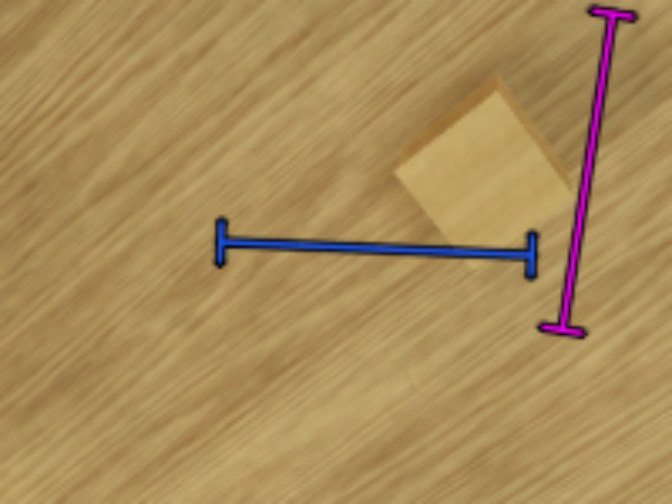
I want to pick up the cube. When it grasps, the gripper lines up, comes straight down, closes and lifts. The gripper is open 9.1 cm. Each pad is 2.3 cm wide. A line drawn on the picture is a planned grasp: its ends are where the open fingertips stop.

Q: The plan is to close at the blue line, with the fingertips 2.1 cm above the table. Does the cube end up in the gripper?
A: No
